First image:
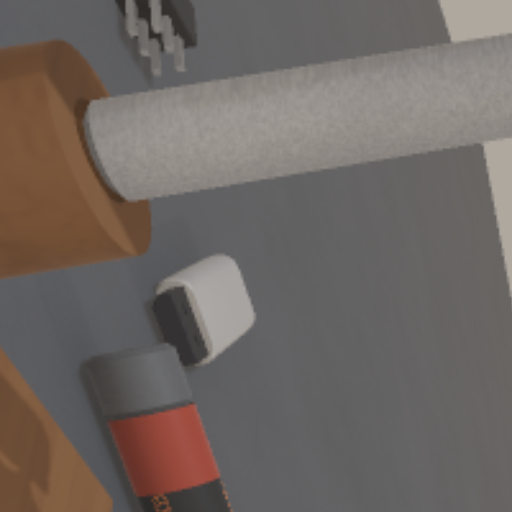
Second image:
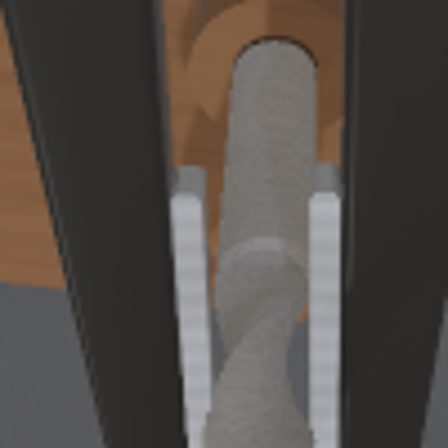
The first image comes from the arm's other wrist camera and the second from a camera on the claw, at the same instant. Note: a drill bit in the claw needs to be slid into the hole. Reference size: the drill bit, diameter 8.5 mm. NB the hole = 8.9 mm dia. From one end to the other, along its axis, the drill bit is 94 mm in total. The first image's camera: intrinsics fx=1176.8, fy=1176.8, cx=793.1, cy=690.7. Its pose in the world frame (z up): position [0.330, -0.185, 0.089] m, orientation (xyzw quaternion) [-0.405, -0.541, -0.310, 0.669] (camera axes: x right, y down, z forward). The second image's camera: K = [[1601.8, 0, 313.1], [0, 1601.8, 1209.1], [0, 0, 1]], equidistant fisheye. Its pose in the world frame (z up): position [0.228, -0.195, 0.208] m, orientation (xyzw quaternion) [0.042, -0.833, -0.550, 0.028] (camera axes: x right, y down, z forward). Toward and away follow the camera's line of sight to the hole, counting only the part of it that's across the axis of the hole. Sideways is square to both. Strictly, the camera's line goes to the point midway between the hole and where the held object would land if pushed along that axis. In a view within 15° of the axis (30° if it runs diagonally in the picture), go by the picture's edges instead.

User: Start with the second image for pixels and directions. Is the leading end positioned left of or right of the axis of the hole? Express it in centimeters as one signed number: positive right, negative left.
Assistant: -0.01
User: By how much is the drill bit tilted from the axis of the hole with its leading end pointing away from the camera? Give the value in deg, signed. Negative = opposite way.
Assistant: 0.2
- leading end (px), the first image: [104, 153]
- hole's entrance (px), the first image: [101, 151]
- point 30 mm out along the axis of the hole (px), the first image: [432, 98]
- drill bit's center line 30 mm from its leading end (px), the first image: [434, 98]
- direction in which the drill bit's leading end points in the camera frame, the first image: [-0.97, 0.21, -0.08]
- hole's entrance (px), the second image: [275, 70]
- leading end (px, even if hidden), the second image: [274, 72]
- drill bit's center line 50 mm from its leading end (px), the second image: [263, 331]
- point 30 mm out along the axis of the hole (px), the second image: [270, 209]
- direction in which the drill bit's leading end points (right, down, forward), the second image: [0.00, -0.92, 0.40]
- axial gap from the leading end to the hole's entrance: 0.02 cm
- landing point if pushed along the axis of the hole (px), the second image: [274, 71]
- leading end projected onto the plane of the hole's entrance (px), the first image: [102, 153]
